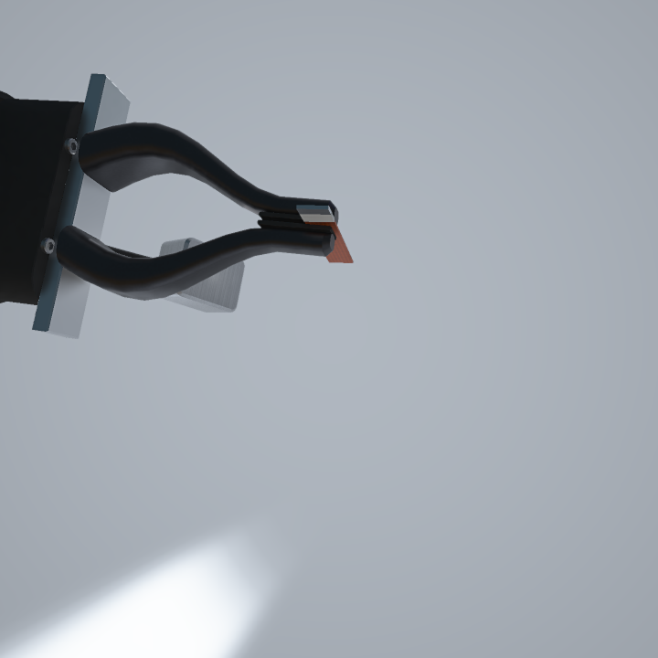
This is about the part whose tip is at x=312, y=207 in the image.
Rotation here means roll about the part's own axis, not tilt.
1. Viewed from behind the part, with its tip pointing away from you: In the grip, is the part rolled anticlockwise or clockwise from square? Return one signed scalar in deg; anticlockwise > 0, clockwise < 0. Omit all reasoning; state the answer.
-4
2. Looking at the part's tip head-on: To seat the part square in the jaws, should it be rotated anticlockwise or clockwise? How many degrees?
Clockwise, 4°
